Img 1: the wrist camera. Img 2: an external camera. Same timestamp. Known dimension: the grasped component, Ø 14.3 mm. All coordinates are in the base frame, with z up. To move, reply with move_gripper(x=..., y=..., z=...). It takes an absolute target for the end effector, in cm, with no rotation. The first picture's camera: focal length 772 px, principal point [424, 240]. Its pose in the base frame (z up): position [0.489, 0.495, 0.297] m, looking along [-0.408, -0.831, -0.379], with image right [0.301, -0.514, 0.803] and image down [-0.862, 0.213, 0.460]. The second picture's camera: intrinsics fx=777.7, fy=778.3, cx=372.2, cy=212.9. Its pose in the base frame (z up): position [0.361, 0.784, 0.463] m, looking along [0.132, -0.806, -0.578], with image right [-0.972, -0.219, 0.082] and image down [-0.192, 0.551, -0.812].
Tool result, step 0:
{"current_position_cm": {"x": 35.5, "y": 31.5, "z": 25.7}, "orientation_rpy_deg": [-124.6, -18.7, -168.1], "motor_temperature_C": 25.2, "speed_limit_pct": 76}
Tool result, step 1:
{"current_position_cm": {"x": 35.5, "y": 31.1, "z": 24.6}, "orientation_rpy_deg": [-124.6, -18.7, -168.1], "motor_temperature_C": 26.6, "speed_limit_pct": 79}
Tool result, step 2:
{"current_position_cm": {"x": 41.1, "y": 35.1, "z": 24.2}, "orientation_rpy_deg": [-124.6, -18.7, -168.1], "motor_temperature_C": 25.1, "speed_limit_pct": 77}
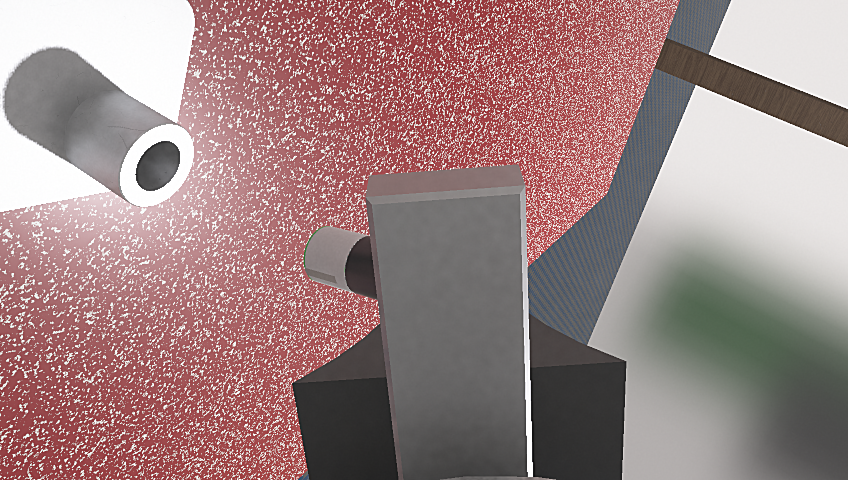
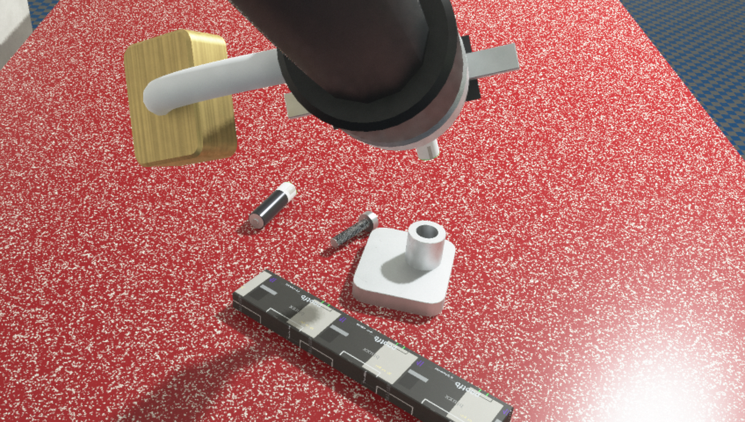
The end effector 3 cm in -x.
move_gripper(x=38.1, y=35.1, z=24.2)
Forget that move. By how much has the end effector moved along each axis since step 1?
{"x": 5.6, "y": 4.0, "z": -0.4}
